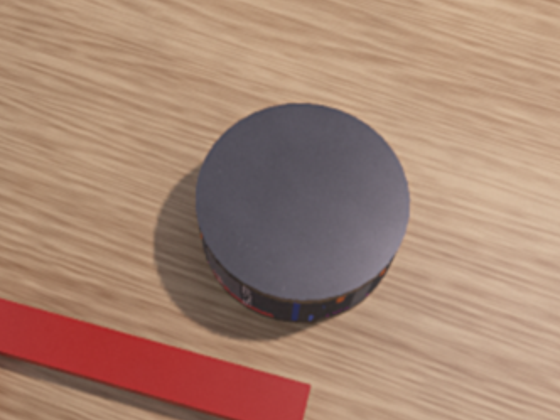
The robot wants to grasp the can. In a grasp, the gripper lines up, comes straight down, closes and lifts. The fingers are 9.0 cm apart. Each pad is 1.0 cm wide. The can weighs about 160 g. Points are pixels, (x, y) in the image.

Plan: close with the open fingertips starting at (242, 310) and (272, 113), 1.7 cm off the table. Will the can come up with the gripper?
Yes
